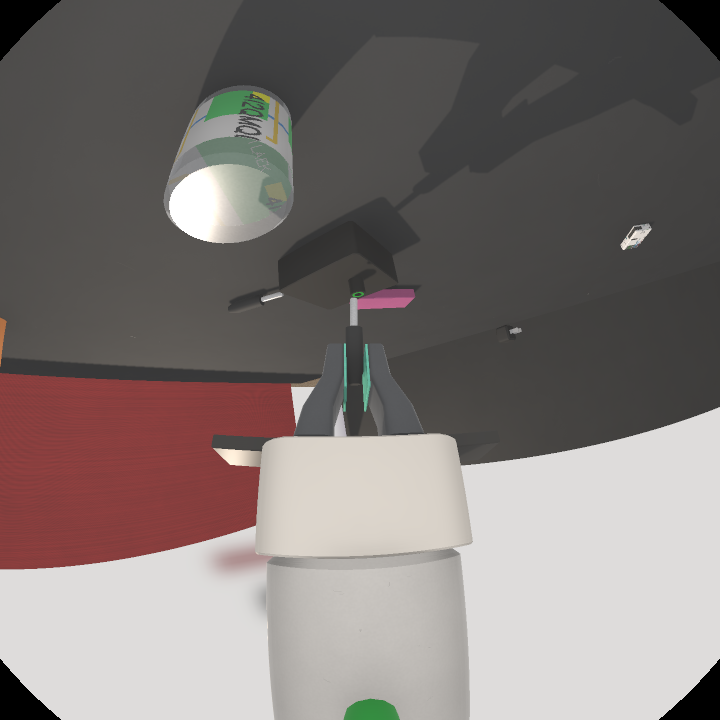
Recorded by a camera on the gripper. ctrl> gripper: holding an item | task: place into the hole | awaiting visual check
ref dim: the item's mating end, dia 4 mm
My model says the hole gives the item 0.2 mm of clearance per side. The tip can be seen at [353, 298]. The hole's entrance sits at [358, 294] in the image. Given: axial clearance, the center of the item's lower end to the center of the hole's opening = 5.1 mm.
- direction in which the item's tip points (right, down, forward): [-0.02, -0.97, 0.26]
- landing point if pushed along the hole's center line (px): [352, 290]
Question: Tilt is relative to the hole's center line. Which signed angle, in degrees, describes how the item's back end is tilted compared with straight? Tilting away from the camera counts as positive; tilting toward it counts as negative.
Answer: -4°
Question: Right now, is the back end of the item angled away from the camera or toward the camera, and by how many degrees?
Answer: Toward the camera, 4 degrees
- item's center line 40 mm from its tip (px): [354, 369]
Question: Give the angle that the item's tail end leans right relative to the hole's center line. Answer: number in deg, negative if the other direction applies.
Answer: -7
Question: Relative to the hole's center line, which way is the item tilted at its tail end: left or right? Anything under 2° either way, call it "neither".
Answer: left
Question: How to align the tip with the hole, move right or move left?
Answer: right
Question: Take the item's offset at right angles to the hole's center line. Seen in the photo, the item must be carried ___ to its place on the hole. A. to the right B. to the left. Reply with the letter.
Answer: A
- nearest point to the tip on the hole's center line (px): [359, 302]
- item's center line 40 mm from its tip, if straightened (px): [364, 369]
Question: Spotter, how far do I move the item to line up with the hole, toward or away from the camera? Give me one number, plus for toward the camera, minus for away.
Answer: -7 mm
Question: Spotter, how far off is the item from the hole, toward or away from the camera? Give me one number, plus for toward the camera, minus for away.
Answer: +7 mm
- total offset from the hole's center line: 8 mm
